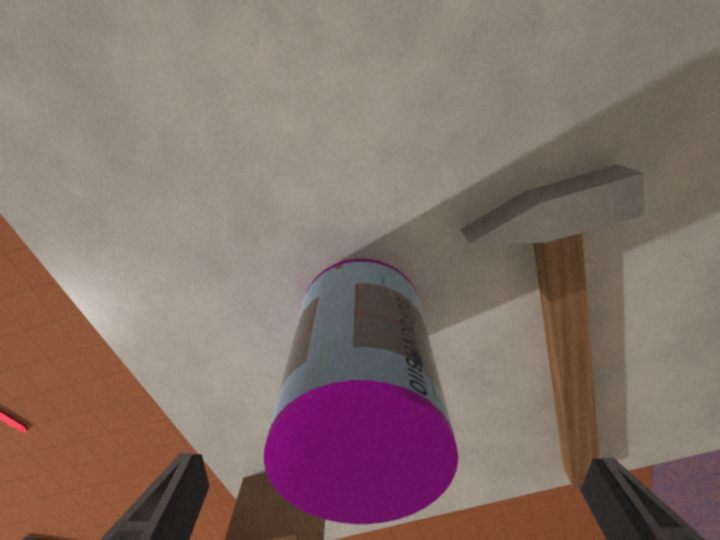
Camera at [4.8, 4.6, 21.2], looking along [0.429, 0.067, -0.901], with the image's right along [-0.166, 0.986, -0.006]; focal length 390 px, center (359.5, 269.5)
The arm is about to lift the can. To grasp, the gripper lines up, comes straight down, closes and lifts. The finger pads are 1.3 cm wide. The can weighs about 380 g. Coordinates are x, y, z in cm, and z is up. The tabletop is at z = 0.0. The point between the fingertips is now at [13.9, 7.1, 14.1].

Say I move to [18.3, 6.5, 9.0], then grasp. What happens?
It's held firmly, and lifts cleanly.

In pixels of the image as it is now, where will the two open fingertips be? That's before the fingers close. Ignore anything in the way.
[235, 430] and [470, 432]

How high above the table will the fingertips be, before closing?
9.0 cm
